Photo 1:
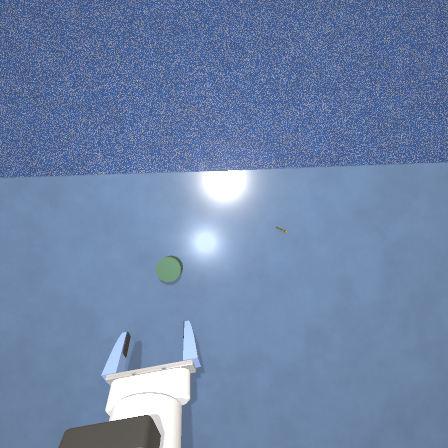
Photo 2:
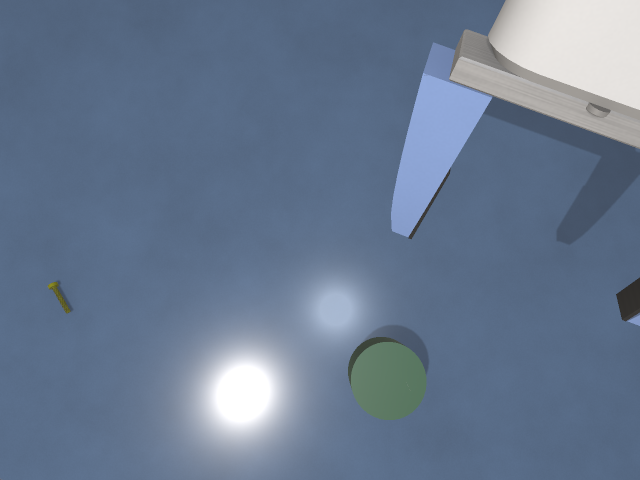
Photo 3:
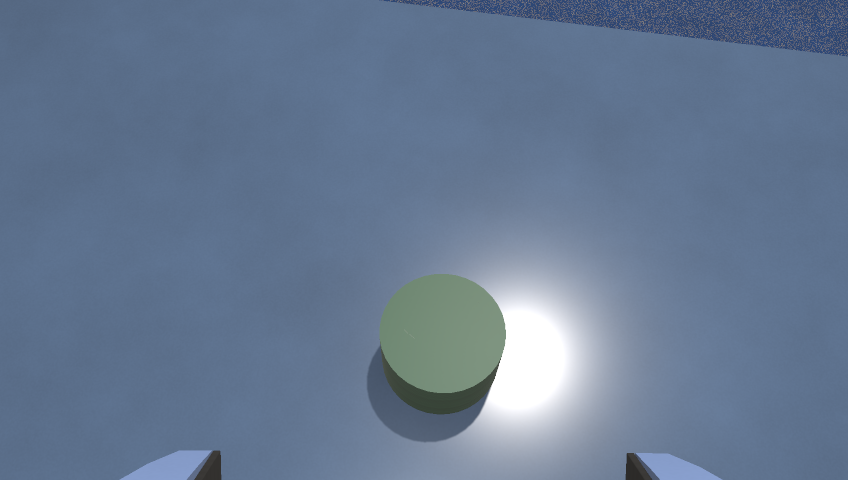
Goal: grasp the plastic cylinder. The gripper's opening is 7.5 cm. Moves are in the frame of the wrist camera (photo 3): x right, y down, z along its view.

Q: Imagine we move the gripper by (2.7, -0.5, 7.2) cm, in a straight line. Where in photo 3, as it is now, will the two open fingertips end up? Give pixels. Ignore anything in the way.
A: (385, 381) and (652, 383)

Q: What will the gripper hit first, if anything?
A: Nothing
